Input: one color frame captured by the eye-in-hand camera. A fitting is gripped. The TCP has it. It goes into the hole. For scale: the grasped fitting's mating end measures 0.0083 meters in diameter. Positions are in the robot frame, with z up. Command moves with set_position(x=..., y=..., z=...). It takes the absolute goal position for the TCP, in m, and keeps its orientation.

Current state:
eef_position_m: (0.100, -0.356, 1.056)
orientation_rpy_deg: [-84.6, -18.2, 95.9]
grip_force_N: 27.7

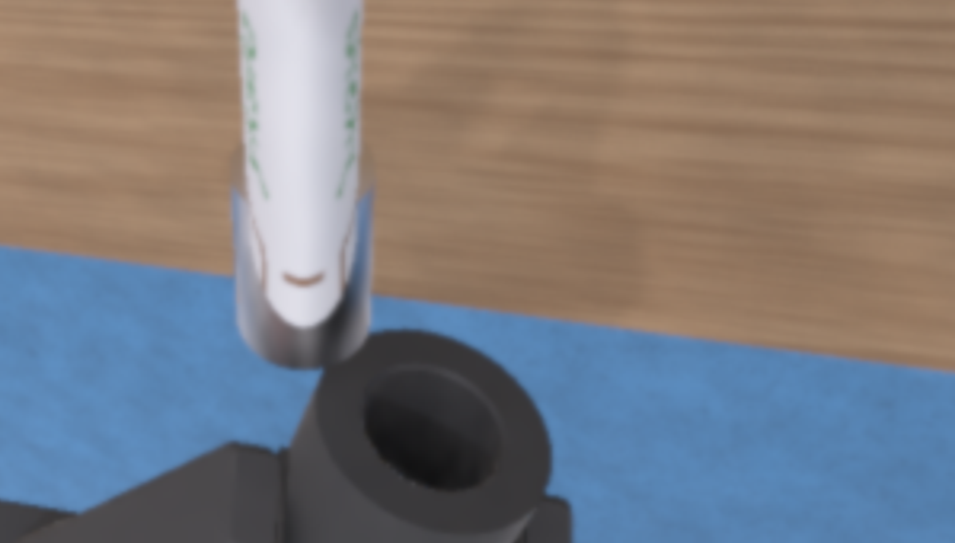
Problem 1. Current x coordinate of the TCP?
0.100
